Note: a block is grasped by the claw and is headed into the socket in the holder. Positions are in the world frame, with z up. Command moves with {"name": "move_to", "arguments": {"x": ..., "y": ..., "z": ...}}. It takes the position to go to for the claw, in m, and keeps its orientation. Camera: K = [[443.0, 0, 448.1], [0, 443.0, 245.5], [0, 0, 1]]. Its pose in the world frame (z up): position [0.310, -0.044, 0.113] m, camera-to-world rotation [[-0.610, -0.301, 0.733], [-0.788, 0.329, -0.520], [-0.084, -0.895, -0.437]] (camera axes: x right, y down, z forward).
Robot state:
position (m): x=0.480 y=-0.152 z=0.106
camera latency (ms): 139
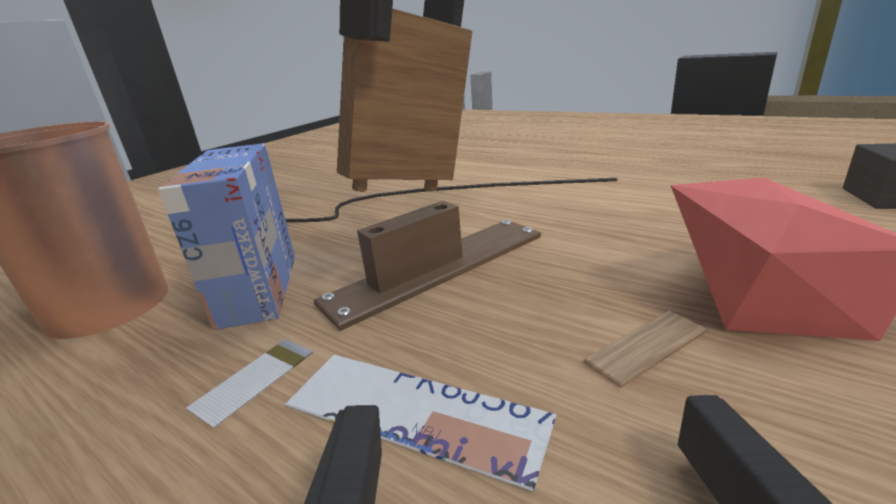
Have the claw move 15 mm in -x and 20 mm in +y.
{"name": "move_to", "arguments": {"x": 0.465, "y": -0.132, "z": 0.106}}
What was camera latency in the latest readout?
139 ms
